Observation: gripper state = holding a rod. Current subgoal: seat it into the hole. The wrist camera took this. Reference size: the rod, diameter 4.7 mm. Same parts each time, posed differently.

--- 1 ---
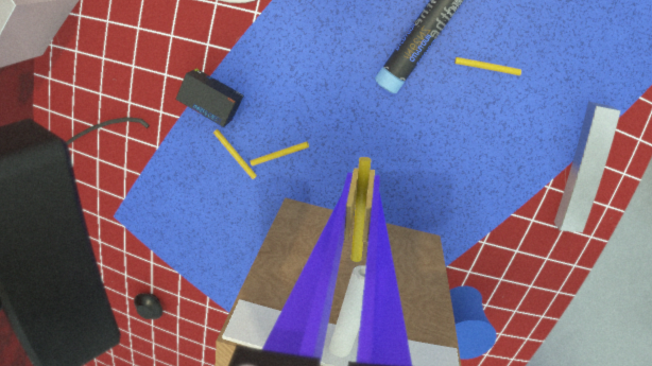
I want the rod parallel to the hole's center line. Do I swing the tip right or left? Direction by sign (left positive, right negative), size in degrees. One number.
9
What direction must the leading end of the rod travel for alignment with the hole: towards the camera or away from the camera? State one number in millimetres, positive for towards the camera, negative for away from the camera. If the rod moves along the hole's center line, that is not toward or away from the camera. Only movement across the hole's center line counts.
4.7
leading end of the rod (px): (356, 258)
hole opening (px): (365, 272)
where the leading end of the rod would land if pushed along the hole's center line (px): (354, 263)

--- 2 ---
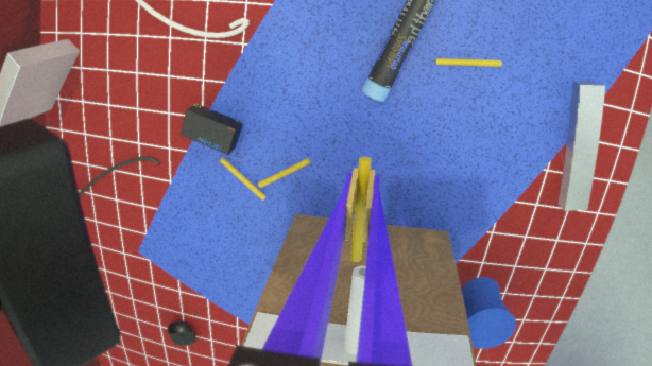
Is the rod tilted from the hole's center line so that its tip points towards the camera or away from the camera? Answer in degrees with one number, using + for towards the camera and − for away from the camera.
-1
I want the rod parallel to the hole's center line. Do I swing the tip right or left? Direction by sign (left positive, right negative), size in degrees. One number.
1
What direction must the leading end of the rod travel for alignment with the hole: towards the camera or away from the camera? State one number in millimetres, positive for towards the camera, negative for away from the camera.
-6.3
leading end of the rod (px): (355, 258)
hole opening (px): (364, 272)
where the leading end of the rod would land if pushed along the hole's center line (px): (353, 278)

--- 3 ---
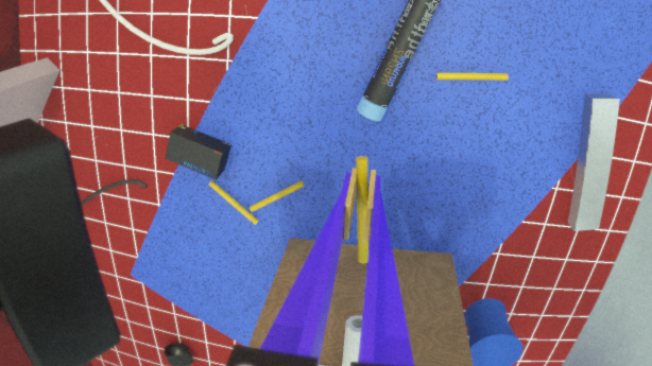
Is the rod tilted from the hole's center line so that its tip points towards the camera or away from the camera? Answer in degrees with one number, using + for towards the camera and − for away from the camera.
2
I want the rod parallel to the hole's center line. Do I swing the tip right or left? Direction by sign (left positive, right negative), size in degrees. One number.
5
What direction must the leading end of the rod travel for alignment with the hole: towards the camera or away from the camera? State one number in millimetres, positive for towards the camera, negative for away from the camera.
19.0
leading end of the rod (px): (363, 260)
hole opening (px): (358, 323)
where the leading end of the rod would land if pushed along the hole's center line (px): (359, 295)

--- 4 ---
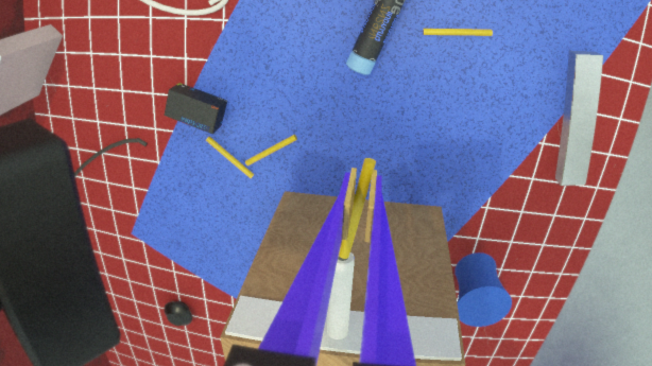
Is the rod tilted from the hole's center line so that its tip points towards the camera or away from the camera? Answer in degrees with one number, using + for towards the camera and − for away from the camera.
1
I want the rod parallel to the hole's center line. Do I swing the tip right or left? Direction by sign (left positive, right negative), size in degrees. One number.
-9
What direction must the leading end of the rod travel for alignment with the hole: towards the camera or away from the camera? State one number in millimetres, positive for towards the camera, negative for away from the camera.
-1.6
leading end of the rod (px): (343, 255)
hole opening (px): (342, 256)
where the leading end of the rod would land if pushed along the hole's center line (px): (343, 258)

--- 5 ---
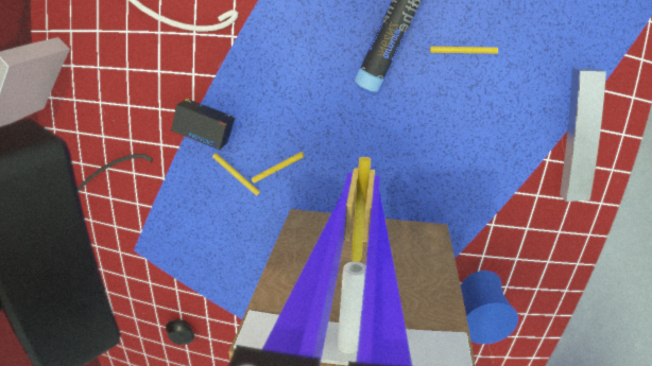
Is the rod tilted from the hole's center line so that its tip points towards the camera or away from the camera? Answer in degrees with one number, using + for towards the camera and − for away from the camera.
0
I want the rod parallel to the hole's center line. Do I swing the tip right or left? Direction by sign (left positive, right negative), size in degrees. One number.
0
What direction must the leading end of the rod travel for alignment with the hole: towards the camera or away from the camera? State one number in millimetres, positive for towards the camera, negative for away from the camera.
0.0
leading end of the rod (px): (356, 258)
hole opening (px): (355, 268)
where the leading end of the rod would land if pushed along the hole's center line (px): (355, 268)

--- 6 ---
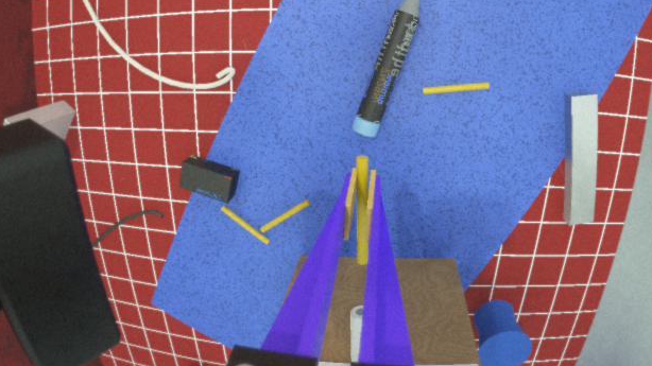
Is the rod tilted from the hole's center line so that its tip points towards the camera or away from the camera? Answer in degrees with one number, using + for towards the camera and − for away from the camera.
0
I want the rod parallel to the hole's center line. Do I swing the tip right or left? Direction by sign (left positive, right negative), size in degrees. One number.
0
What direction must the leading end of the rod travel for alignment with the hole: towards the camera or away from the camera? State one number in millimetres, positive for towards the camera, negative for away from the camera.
0.0
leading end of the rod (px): (362, 261)
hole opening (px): (362, 311)
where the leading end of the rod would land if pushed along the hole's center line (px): (362, 312)
